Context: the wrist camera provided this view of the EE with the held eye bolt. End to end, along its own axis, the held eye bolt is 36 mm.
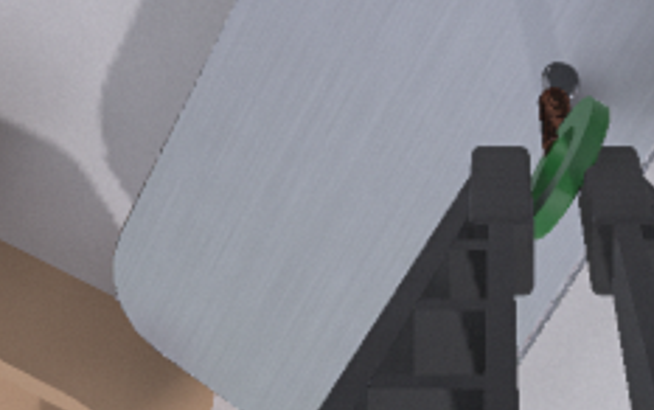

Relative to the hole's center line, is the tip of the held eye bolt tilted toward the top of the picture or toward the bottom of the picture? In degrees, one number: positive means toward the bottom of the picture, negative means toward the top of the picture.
-1
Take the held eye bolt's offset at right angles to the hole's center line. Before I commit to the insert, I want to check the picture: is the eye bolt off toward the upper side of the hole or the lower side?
It's off toward the lower side in the picture.
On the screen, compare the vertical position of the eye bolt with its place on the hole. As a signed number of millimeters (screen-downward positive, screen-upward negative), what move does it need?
-2 mm
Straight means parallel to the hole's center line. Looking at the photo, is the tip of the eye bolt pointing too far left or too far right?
It's pointing too far left.
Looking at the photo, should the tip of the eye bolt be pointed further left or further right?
It should be pointed further right.
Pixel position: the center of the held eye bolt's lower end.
(553, 101)
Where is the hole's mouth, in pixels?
(560, 81)
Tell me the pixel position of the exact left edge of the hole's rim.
(543, 79)
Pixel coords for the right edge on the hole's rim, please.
(577, 82)
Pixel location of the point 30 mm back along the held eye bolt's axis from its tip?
(563, 175)
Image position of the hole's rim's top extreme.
(560, 63)
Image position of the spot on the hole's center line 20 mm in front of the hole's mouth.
(509, 120)
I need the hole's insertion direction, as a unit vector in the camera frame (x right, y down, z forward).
[0.32, -0.26, 0.91]
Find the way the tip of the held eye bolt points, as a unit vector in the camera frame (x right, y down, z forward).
[0.00, -0.28, 0.96]
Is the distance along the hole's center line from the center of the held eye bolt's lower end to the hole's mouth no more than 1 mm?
Yes
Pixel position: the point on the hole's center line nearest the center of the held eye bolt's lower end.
(558, 82)
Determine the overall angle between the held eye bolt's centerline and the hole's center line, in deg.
19 deg
